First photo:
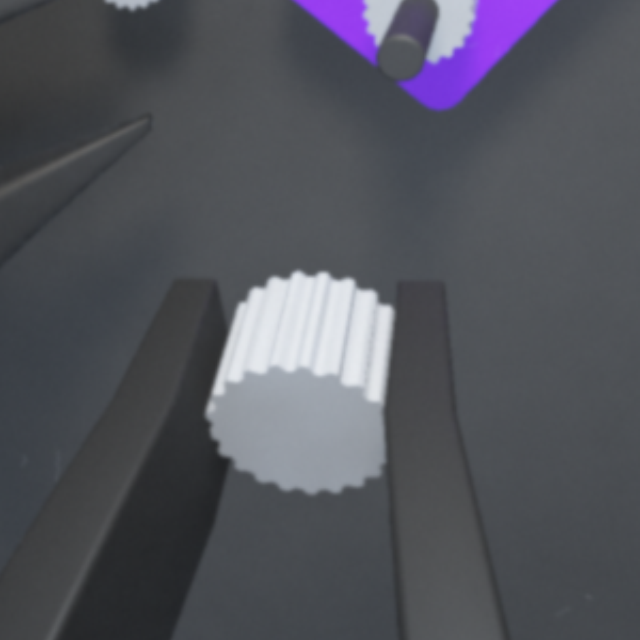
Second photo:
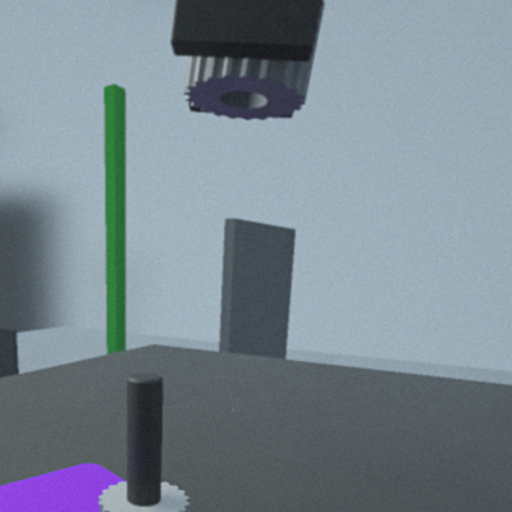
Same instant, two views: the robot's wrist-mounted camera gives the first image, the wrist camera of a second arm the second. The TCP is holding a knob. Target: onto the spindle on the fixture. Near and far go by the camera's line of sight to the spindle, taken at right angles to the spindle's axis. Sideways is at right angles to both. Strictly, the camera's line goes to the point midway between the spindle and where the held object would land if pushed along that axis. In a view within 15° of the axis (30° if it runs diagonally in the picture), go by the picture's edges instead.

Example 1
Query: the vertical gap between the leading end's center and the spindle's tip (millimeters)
57.5

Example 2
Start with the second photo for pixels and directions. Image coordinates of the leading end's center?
[242, 100]

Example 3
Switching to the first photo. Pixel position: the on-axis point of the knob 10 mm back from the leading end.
[308, 394]

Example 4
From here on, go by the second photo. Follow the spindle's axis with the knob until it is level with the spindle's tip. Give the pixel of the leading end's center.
[228, 385]

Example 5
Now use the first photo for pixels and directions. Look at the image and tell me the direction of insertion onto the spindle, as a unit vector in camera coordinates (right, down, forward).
[0.05, -0.50, 0.87]

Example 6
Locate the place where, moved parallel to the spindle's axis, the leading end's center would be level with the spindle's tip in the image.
[377, 161]

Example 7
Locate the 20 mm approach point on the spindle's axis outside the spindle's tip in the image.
[384, 98]

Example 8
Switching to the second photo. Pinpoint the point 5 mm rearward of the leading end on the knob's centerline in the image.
[247, 71]

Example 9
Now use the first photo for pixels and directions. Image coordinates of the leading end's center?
[318, 340]

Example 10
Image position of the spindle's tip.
[399, 59]

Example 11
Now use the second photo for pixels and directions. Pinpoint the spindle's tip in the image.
[145, 376]

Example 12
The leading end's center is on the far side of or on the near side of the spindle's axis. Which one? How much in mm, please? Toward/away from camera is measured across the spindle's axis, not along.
6.9 mm to the near side

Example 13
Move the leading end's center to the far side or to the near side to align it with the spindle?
Far side

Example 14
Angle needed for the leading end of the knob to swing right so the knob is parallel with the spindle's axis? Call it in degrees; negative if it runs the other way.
8

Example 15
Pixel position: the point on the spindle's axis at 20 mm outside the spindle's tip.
[145, 292]
